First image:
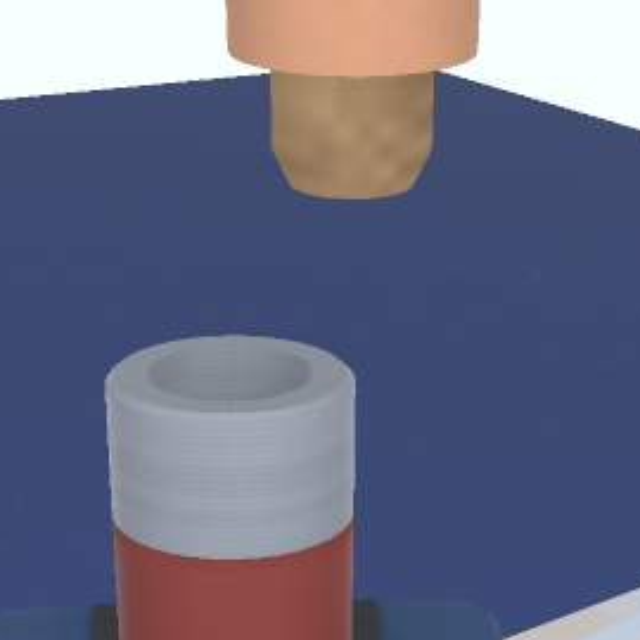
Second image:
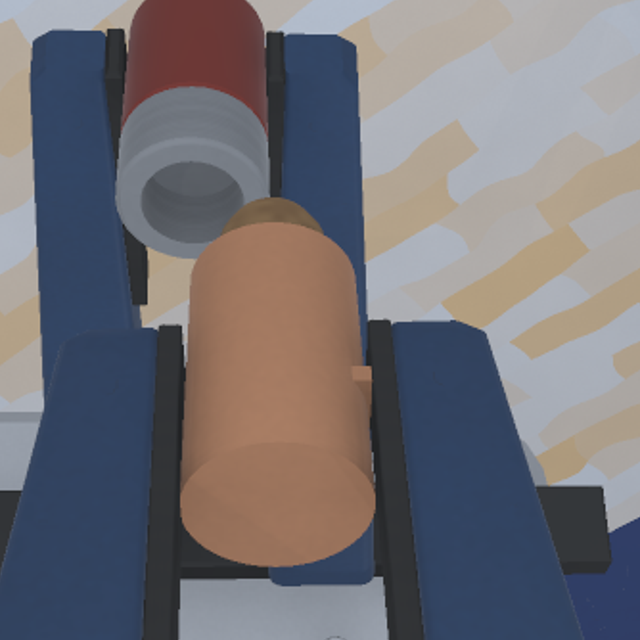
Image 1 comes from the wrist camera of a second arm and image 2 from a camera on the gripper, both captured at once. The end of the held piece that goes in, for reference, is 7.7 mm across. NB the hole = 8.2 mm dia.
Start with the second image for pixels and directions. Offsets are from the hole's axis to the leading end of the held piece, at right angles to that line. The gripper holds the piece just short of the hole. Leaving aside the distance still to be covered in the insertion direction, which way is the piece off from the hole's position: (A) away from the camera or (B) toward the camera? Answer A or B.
B

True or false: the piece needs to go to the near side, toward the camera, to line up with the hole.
False

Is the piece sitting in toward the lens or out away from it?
in

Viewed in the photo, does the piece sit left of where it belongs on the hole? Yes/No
No

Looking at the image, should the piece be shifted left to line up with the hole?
Yes
